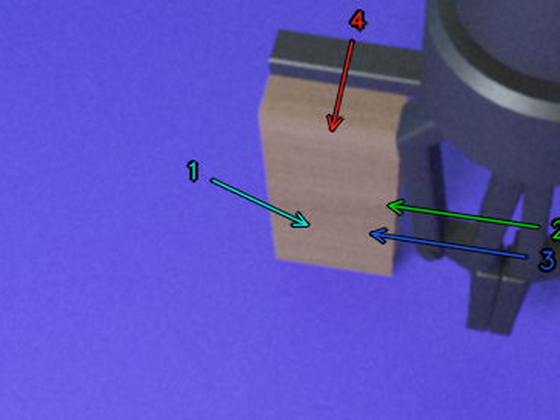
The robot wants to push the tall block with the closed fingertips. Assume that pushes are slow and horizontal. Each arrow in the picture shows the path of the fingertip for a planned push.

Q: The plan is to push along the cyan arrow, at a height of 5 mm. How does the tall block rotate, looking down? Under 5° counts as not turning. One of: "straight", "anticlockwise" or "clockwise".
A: straight
